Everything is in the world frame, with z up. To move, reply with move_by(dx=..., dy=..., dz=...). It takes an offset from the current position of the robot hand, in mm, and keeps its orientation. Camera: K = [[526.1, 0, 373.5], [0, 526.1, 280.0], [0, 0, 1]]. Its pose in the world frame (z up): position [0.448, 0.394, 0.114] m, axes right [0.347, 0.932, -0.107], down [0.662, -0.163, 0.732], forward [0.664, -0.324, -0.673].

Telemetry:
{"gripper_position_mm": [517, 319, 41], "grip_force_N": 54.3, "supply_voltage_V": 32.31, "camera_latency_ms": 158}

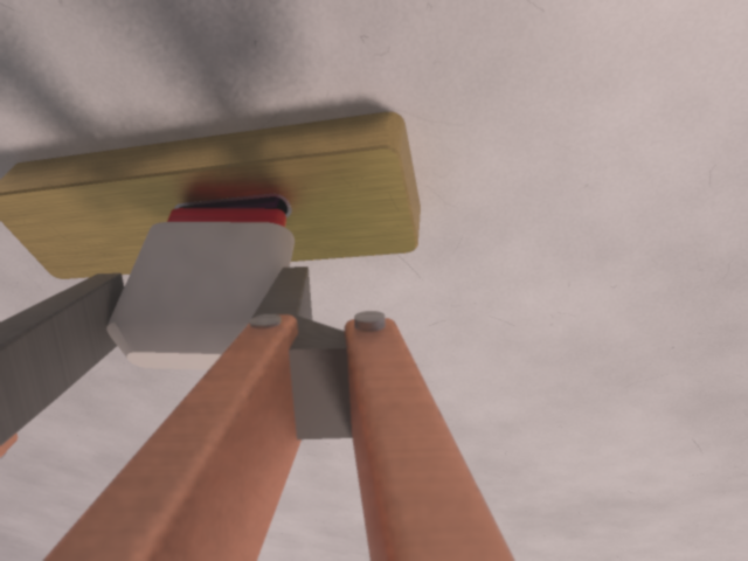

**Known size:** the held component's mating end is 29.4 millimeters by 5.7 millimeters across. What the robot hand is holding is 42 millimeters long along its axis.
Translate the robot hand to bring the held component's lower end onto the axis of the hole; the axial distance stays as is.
move_by(dx=0, dy=0, dz=0)

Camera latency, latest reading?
158 ms
